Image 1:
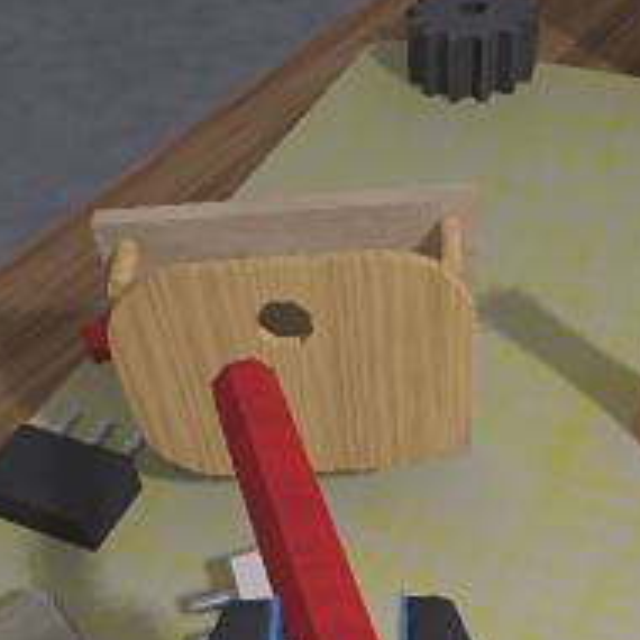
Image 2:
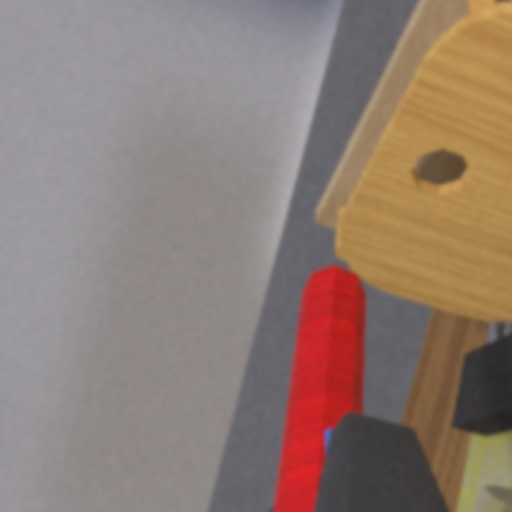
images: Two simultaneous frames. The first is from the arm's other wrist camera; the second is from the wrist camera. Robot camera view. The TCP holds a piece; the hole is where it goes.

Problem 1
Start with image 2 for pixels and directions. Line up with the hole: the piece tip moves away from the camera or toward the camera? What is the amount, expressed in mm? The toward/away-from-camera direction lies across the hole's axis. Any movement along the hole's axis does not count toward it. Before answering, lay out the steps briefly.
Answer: Image 2: tip at [334, 292], hole at [440, 172]
Image 1: tip at [243, 386], hole at [283, 324]
Let g be the gap along the axis, d the offset away from image 2's camera, and s the offset to the right in image 2
s ≈ -21.0 mm
In image 2 it looks 21.1 mm out along the axis: 0.65 g + 0.76 d + 0.06 s = 21.1
In image 1 it looks -6.2 mm across the axis (right is positive): -0.83 d + 0.56 s = -6.2
Solving: g = 42.2 mm, d = -6.7 mm
Answer: Away, 6.7 mm
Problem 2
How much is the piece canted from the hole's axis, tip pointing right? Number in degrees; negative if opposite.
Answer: -1
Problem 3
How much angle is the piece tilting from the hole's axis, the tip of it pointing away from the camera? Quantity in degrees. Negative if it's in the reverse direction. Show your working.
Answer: If it were straight, the piece would be seen about 47° from end-on
It's seen about 30° from end-on
Its back end leans 47 - 30 = 17° toward the camera, so its tip points away from the camera
Answer: 17
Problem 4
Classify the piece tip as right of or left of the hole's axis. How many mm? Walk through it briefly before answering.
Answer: Tip at [334, 292], hole at [440, 172]
Gap along the axis ≈ 42.2 mm
Pushed straight in, it lands at [345, 147]
Its miss has a component of 95.8 px left
Scale that way ≈ 4.57 px/mm
Offset = 95.8 / 4.57 = 21.0 mm
Answer: Left, 21.0 mm
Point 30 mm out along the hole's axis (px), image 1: [276, 424]
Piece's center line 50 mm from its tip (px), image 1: [314, 590]
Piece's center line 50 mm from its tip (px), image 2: [321, 459]
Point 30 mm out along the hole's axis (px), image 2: [441, 272]
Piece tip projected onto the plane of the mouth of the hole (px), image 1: [258, 237]
